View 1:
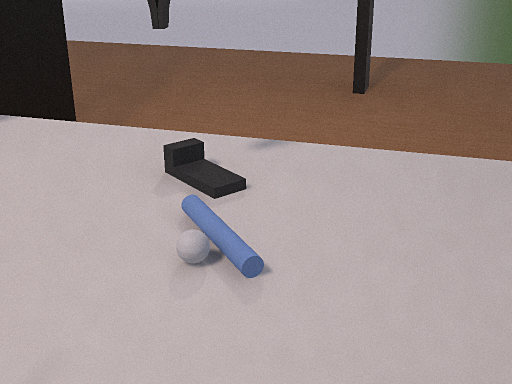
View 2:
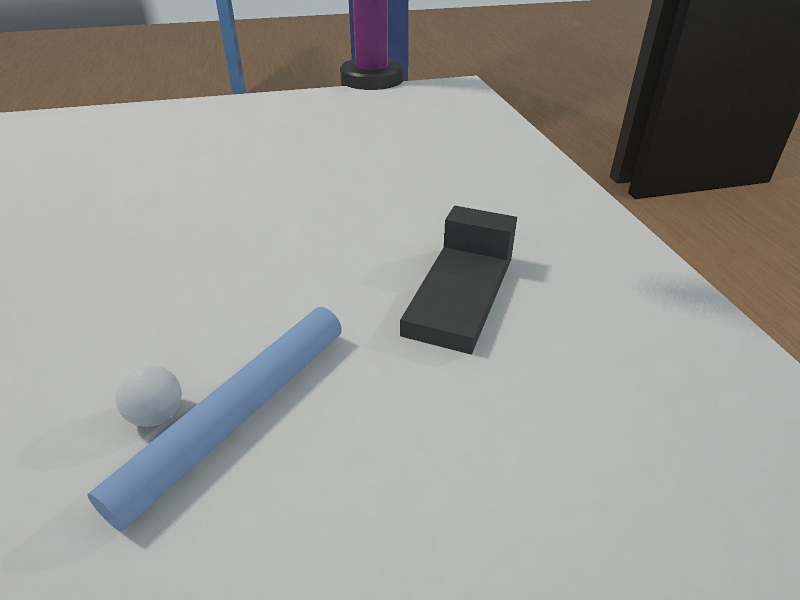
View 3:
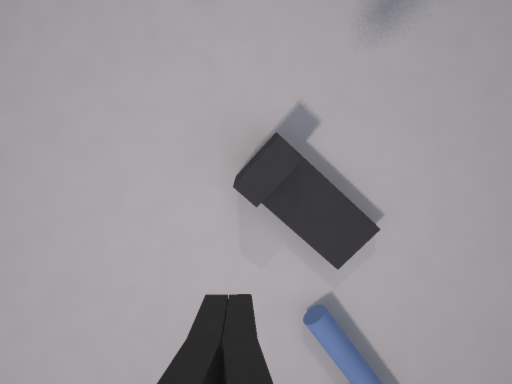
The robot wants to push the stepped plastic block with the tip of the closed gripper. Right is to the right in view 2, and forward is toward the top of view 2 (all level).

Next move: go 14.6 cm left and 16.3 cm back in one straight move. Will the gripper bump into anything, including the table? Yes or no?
No
